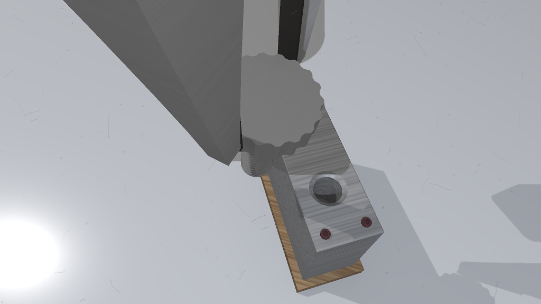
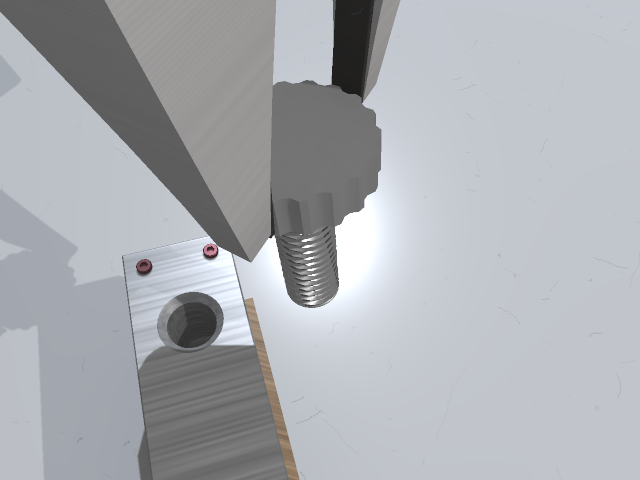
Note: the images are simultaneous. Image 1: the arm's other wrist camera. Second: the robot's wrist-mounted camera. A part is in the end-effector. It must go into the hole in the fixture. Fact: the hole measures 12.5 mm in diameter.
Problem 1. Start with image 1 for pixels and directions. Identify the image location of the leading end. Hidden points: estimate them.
(256, 162)

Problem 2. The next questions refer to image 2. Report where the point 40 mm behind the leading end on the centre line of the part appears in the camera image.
(293, 153)

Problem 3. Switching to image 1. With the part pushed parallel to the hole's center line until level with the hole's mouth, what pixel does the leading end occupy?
(256, 186)

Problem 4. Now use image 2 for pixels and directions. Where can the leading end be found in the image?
(312, 286)

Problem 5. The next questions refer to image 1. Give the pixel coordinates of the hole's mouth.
(328, 188)

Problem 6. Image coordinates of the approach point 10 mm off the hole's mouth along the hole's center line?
(332, 177)

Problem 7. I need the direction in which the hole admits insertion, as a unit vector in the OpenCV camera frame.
[-0.02, 0.52, 0.85]

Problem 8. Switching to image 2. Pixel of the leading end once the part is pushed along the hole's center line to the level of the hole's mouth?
(311, 323)

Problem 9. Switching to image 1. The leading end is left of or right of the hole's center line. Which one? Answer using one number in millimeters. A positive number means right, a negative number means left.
-30

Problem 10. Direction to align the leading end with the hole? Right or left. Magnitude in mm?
right, 30 mm

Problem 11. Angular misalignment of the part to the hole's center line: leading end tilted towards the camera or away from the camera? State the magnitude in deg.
away, 5°

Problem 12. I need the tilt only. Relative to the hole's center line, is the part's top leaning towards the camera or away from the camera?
towards

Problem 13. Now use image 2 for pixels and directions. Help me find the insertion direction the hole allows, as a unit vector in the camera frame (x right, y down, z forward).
[-0.02, 0.52, 0.85]

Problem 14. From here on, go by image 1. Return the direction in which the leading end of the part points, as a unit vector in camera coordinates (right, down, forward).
[-0.12, 0.42, 0.90]

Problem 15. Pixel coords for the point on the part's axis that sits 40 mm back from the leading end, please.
(268, 104)

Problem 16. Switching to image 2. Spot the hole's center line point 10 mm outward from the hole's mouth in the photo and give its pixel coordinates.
(183, 304)

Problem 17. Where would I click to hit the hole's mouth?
(190, 321)
